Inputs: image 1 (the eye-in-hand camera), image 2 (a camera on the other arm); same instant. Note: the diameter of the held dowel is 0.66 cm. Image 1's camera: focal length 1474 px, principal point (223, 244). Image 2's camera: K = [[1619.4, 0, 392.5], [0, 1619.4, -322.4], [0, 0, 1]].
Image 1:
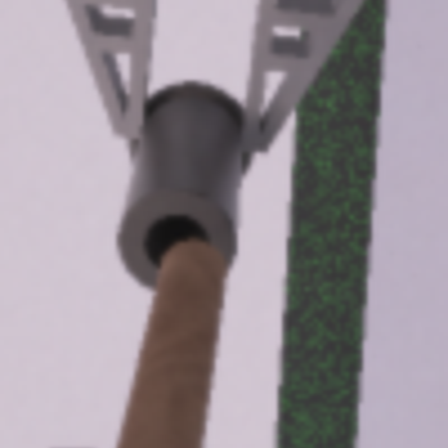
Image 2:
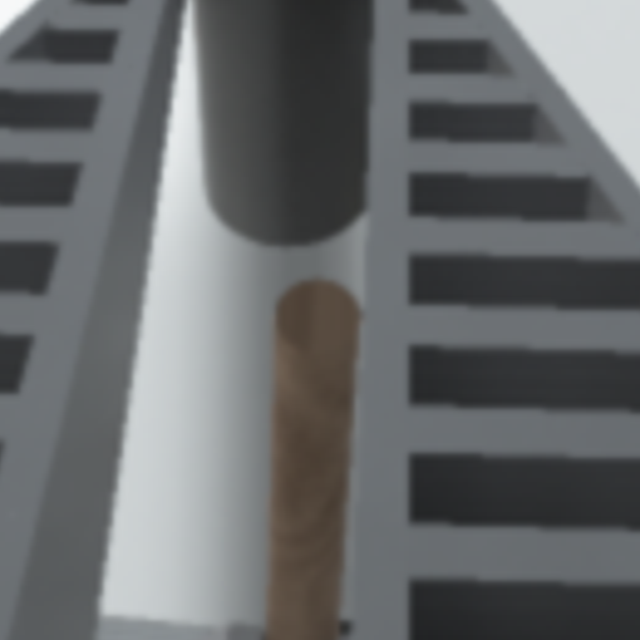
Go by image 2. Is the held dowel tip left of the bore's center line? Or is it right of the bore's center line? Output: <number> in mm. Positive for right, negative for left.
1.9
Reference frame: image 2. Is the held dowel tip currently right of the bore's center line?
yes
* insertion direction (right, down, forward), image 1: [0.03, -0.42, 0.91]
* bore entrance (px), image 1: (177, 244)
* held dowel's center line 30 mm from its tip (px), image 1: (165, 421)
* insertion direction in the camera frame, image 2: [0.02, -0.83, -0.55]
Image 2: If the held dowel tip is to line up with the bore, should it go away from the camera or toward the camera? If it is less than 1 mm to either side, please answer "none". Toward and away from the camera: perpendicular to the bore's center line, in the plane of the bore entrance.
away
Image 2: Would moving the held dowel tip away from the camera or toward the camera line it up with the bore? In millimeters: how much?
away, 3.2 mm
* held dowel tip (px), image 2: (317, 315)
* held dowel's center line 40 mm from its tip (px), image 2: (303, 610)
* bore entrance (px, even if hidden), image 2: (290, 176)
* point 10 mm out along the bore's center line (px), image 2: (291, 263)
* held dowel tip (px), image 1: (194, 271)
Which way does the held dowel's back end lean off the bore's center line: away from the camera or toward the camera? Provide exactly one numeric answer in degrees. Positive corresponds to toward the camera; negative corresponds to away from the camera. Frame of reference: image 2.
2
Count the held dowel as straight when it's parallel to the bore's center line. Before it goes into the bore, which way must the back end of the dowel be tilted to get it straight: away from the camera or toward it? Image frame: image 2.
The back end must be tilted 2° away from the camera.
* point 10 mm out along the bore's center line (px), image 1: (170, 286)
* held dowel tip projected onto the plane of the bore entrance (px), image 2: (317, 211)
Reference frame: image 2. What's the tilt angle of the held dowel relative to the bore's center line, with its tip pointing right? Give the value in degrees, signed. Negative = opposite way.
2
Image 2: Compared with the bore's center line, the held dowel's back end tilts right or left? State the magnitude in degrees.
left, 2 degrees
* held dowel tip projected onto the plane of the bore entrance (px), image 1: (199, 221)
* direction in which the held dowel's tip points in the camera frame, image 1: [0.06, -0.38, 0.92]
